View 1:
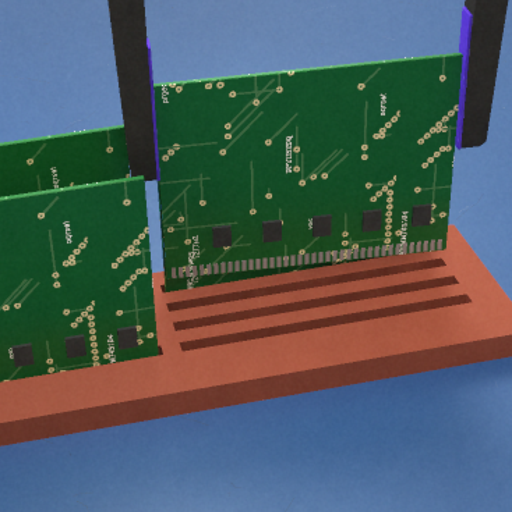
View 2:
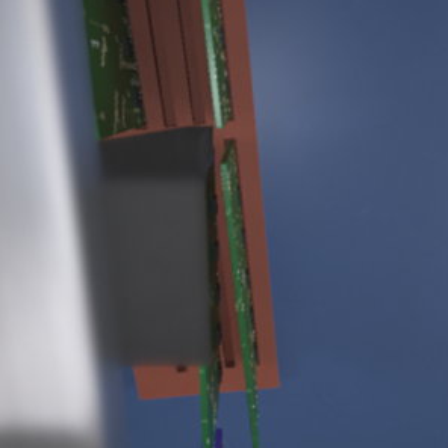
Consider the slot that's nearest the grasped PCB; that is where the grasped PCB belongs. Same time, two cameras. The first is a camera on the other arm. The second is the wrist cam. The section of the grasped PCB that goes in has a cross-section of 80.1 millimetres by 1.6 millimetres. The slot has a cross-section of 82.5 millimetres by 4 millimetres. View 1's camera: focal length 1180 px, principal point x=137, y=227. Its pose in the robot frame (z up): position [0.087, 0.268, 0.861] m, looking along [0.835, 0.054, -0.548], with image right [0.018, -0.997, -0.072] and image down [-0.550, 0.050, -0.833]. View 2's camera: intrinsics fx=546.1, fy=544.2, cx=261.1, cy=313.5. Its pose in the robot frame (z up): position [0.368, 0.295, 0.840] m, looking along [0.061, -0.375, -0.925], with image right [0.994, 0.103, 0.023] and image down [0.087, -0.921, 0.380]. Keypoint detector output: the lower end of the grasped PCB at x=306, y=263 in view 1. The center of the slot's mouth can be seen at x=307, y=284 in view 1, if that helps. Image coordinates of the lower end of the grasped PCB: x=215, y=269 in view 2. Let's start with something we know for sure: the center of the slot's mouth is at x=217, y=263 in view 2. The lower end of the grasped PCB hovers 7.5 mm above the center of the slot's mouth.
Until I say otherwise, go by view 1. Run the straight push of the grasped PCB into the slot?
No. Roll the grasped PCB 5 degrees anticlockwise, as seen from its rear end. Then slide it straight in.
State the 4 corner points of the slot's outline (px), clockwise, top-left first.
x=166, y=303, x=441, y=258, x=446, y=265, x=168, y=311
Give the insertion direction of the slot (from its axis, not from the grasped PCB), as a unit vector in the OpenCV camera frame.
[0.07, 0.83, 0.55]
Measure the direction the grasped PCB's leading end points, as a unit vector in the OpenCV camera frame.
[0.07, 0.83, 0.55]
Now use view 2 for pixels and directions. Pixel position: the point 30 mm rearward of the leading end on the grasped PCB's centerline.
x=209, y=300
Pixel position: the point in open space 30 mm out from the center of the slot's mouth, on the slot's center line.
x=211, y=293
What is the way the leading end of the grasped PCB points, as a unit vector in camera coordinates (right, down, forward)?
[-0.02, -0.38, 0.92]
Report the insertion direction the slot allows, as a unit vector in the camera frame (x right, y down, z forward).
[-0.02, -0.38, 0.92]
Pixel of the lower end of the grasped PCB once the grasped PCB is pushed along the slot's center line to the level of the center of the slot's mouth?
x=216, y=262
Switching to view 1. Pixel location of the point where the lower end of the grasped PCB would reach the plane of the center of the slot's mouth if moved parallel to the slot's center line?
x=306, y=284
